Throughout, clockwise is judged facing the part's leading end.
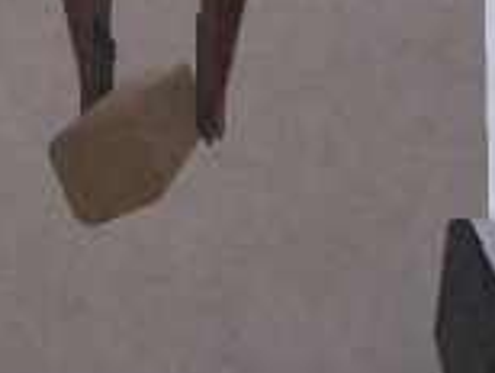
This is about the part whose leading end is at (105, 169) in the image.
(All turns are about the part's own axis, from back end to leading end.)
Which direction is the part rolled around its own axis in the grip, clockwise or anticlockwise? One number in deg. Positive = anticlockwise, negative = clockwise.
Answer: 20.2
